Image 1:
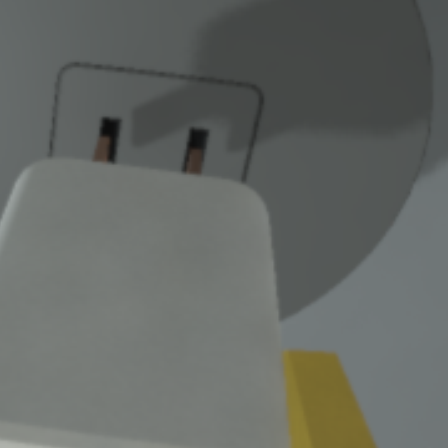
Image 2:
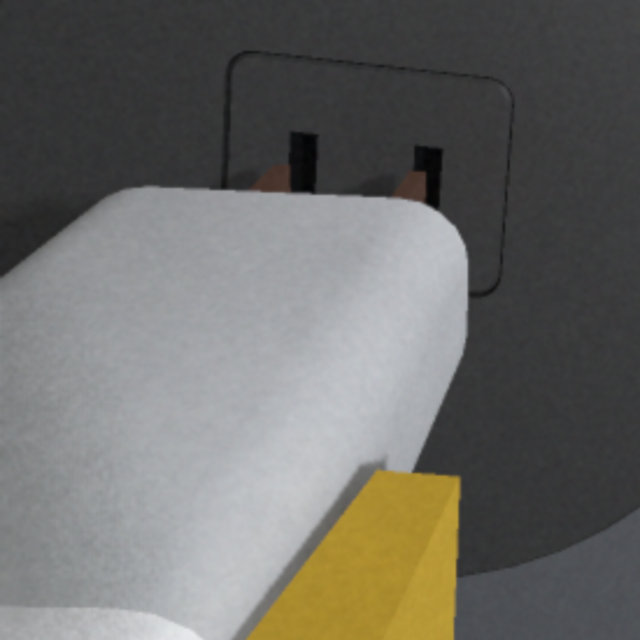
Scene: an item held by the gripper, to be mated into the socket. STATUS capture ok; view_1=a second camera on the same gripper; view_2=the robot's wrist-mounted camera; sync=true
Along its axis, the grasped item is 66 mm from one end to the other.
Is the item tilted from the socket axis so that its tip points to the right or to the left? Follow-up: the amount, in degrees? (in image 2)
5 deg left
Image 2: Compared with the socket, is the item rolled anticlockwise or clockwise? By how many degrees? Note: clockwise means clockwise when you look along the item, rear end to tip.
2 deg anticlockwise
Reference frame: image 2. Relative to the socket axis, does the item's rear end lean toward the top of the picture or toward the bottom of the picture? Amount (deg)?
4 deg down
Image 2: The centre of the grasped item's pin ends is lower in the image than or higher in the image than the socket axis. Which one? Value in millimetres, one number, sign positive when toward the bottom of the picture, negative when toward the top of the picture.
0
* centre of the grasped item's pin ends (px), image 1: (147, 162)
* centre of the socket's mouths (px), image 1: (152, 146)
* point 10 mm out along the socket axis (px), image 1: (154, 181)
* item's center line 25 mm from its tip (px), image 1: (134, 255)
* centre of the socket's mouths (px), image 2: (364, 175)
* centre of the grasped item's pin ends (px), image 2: (351, 197)
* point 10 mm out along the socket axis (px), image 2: (321, 210)
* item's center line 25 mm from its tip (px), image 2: (249, 325)
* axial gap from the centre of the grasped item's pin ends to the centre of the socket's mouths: 5 mm
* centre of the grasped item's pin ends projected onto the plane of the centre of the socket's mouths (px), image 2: (373, 179)
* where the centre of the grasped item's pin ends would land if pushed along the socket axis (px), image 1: (146, 144)
